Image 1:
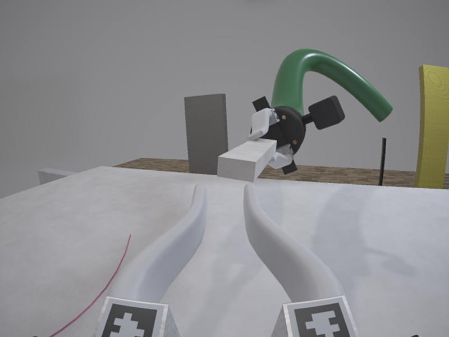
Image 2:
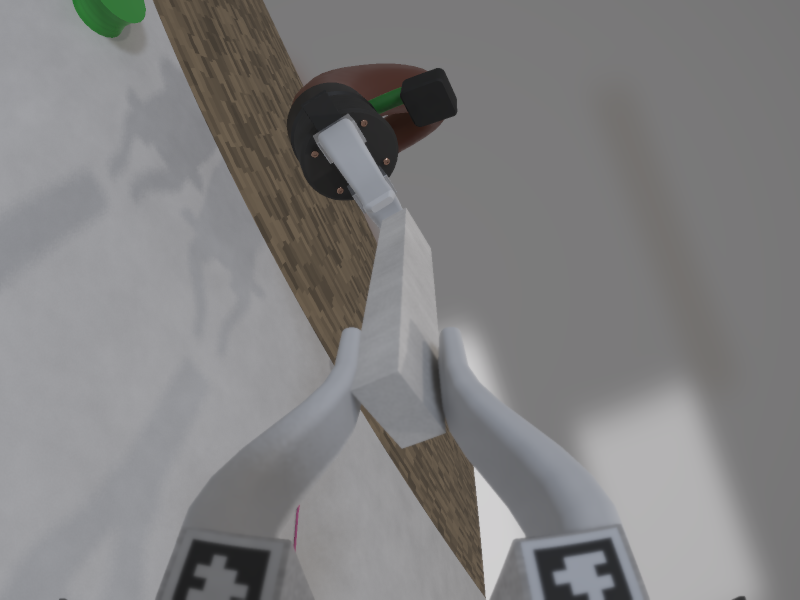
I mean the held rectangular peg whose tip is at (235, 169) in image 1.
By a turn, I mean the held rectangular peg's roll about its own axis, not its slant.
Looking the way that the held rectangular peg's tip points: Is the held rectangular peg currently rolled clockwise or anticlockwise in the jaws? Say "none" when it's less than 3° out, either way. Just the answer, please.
anticlockwise
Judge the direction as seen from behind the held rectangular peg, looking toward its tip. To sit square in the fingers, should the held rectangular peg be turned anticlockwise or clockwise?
clockwise
